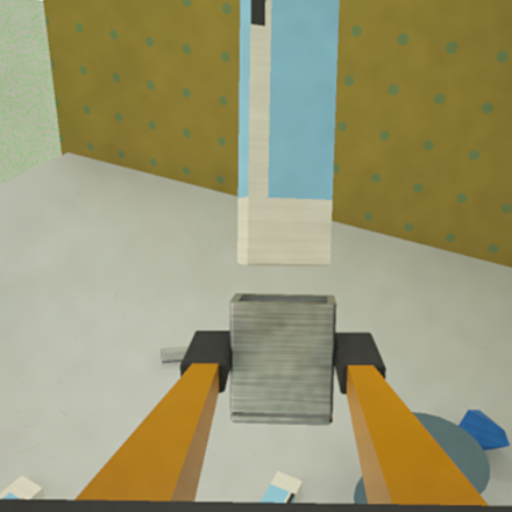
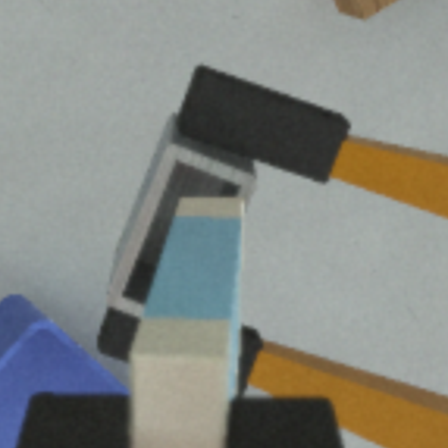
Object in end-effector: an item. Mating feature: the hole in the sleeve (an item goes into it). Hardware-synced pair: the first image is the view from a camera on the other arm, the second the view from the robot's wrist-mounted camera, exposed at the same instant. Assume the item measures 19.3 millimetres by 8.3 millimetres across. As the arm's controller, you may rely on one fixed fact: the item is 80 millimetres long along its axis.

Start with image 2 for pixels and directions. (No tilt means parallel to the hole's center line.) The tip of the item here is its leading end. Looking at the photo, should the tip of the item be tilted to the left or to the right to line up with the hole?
To the left.

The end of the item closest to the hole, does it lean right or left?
It leans right.

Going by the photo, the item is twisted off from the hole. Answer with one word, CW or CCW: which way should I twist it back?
CW

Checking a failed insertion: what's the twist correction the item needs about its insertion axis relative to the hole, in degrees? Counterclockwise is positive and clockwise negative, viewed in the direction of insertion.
-21°

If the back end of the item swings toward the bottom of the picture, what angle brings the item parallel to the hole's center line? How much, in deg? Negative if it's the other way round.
+1

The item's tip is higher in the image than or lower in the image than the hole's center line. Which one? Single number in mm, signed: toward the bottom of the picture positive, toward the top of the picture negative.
+1.7

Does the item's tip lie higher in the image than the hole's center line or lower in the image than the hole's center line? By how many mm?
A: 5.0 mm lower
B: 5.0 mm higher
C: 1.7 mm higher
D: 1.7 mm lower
D
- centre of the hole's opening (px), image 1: (283, 298)
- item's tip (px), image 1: (283, 264)
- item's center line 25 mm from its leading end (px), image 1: (286, 150)
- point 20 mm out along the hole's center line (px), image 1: (285, 212)
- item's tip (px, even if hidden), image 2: (210, 268)
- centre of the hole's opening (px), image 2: (180, 241)
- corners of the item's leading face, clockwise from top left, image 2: (184, 199), (240, 200), (236, 336), (182, 335)
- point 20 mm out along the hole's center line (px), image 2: (179, 277)
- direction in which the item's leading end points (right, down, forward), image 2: [0.09, -0.28, 0.96]
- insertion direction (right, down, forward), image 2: [0.04, -0.31, 0.95]
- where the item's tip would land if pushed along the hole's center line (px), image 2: (210, 254)
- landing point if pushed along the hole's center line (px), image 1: (282, 301)

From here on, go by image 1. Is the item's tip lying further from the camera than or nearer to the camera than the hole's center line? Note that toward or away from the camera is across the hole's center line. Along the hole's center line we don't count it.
nearer

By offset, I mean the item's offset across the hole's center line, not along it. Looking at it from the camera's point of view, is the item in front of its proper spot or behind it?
front
